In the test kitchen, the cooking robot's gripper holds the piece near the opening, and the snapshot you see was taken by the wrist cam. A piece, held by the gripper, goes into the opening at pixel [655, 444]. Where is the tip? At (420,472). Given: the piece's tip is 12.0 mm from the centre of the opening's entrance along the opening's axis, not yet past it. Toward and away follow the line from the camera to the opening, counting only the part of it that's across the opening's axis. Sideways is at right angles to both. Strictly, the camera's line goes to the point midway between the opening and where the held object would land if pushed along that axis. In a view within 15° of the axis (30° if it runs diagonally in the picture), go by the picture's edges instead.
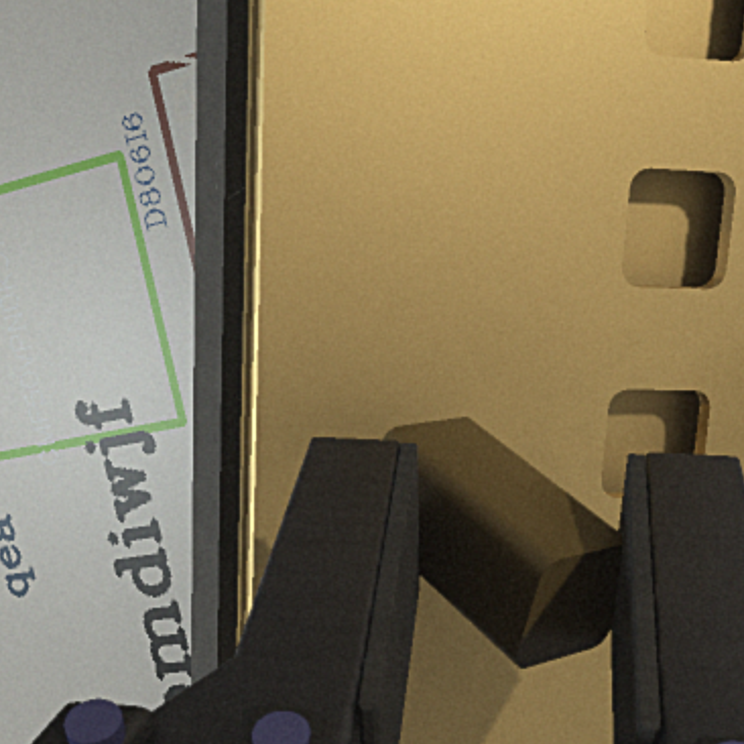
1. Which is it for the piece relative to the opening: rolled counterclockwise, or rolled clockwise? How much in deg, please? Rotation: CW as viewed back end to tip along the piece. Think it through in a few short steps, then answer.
Across its tip, its midline runs from (408,522) to (432,421)
Matched to the opening, that would run from (409,522) to (431,421)
So it's rolled about 1° clockwise
Answer: clockwise, 1°
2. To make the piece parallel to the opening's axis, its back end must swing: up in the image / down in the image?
up
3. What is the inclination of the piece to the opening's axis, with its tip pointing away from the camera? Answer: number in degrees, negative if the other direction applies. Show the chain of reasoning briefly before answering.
If it were straight, the piece would be seen about 20° from end-on
It's seen about 49° from end-on
Its back end leans 49 - 20 = 29° farther from the camera, so its tip points closer to the camera
Answer: -29
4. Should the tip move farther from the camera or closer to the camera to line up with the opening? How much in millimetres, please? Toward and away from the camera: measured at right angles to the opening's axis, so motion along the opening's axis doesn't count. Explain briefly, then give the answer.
Tip at (420,472), opening at (655,444)
Gap along the axis ≈ 12.0 mm
Pushed straight in, it lands at (395,451)
Its miss has a component of 217.1 px closer to the camera
Scale that way ≈ 7.17 px/mm
Offset = 217.1 / 7.17 = 30.3 mm
Answer: farther, 30.3 mm
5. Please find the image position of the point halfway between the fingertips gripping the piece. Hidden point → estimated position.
(517,523)
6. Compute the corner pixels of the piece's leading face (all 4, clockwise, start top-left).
(384,427), (478,414), (452,513), (361,531)
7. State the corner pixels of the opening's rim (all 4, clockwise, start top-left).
(610,389), (712,390), (699,497), (599,498)
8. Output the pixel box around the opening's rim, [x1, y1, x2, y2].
[599, 389, 712, 498]
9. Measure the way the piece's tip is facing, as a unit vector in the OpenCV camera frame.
[-0.57, -0.52, 0.64]
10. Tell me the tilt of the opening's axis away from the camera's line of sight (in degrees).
28°
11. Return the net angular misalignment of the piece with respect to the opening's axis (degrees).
29°
